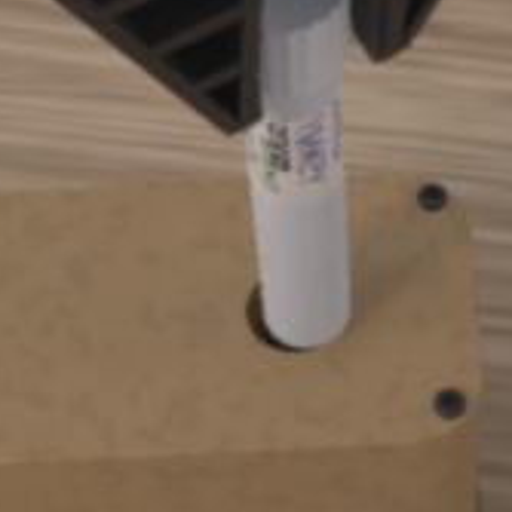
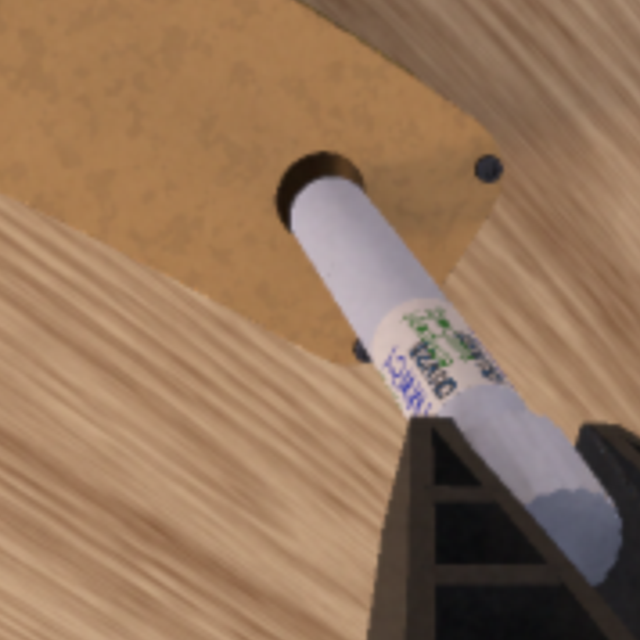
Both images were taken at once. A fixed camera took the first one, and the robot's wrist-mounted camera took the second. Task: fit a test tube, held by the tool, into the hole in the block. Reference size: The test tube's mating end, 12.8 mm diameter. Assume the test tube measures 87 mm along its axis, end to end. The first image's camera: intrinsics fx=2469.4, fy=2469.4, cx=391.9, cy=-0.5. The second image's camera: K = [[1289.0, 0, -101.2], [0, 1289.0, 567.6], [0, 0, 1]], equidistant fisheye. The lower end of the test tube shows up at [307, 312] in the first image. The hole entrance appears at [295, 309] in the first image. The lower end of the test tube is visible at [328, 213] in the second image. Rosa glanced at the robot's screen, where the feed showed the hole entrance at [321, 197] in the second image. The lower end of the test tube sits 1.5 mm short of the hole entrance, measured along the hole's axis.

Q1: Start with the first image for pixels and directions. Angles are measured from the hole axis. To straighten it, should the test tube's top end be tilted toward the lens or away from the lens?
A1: Away from the lens, 3.9 degrees.

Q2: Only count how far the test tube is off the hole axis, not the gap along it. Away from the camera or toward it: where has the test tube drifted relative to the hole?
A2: Toward it

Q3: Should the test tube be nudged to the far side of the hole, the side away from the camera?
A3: Yes

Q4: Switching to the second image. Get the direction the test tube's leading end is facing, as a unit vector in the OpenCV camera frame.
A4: [0.01, -0.61, 0.79]

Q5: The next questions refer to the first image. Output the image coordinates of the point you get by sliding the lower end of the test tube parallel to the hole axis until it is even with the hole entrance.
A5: [307, 317]

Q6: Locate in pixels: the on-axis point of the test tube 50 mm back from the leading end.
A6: [294, 138]

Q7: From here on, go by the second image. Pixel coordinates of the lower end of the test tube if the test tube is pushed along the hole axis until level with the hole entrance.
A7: [325, 210]

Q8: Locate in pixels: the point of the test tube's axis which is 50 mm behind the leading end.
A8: [437, 369]

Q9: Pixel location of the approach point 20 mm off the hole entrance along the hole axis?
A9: [365, 242]

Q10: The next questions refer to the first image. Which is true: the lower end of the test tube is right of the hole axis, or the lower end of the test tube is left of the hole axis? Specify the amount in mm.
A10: right, 1.8 mm

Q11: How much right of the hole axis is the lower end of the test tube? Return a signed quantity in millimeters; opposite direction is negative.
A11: 1.8

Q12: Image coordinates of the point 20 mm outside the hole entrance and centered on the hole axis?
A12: [291, 237]
